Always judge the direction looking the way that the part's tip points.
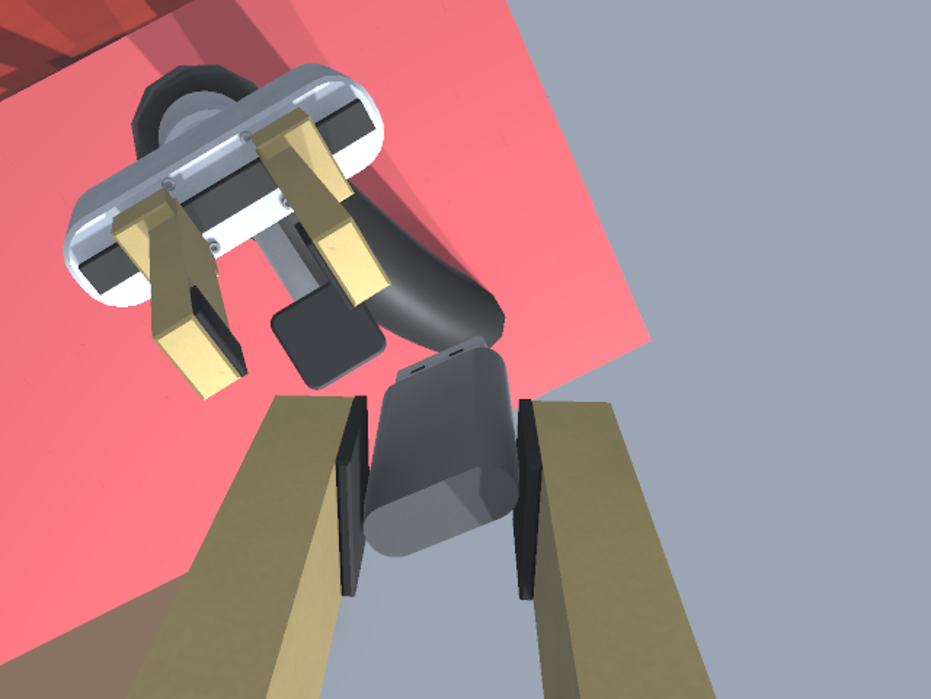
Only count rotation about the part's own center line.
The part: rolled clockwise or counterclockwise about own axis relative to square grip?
counterclockwise
